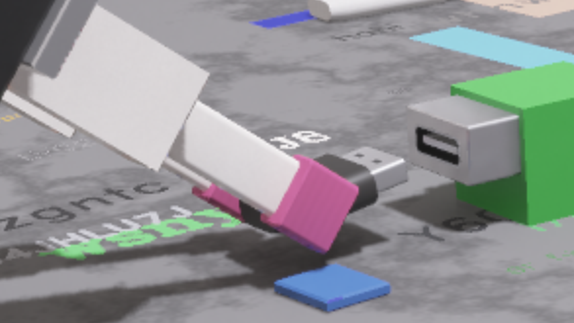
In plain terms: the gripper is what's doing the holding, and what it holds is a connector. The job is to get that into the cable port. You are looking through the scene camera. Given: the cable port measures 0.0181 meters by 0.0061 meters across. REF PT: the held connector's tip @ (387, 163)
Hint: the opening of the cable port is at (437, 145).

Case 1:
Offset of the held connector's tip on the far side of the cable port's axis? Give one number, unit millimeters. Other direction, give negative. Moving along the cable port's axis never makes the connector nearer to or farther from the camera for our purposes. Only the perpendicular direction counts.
0
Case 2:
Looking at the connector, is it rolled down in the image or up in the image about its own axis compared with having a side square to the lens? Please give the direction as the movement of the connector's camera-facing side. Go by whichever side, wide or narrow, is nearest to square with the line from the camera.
Down
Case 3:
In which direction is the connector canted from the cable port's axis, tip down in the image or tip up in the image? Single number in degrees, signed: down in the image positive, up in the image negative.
-8.2
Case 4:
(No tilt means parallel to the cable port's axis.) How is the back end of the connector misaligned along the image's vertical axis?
Tilted down
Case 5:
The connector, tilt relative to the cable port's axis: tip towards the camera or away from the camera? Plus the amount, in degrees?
Towards, 3.1°
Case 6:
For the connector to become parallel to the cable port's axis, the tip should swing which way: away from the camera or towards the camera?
Away
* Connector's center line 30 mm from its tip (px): (276, 208)
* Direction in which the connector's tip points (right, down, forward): [0.85, -0.33, 0.41]
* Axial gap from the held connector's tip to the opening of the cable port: 14 mm
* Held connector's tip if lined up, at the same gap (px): (386, 157)
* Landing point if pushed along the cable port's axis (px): (437, 151)
